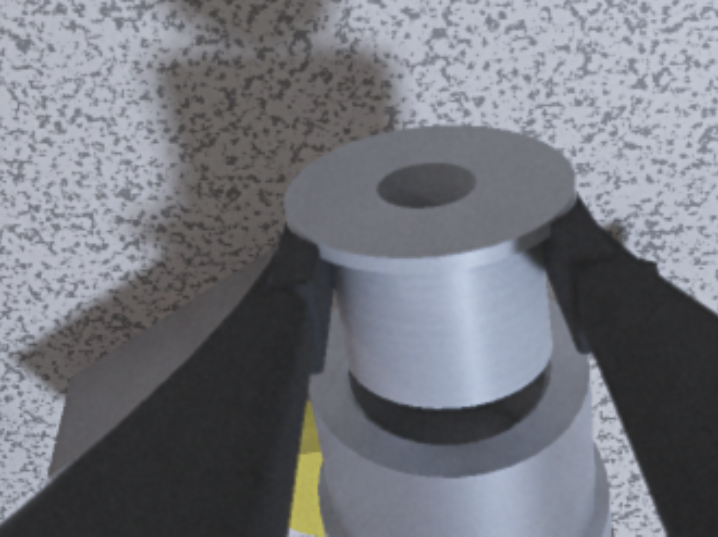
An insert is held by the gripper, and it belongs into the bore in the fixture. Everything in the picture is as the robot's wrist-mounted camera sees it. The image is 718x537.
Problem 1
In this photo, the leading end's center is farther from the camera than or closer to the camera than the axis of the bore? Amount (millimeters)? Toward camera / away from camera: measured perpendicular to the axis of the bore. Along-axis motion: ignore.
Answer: closer, 6 mm

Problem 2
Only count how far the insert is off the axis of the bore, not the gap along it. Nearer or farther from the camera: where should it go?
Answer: farther

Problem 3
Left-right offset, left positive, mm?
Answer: -1 mm

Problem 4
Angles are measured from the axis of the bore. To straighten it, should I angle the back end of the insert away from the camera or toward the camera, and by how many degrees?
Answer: Toward the camera, 12 degrees

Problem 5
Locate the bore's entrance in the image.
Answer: (444, 362)

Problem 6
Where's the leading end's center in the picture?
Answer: (447, 344)

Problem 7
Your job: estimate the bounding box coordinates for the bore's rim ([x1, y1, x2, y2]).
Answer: [348, 294, 545, 440]

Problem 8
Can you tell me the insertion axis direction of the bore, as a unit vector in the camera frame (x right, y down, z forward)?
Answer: [0.18, 0.86, 0.48]

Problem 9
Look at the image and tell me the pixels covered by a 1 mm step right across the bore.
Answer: 7.1

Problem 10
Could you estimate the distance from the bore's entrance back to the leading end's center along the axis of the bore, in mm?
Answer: 10 mm

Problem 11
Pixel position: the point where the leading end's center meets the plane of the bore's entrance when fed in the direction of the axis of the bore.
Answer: (453, 395)
